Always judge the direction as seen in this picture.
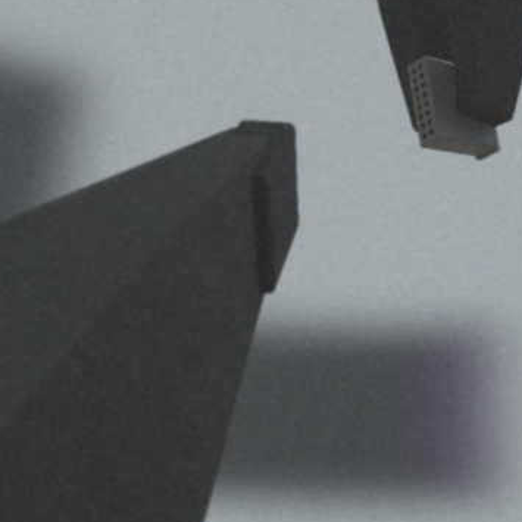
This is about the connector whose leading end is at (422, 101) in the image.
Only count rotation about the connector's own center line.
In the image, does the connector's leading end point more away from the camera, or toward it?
toward
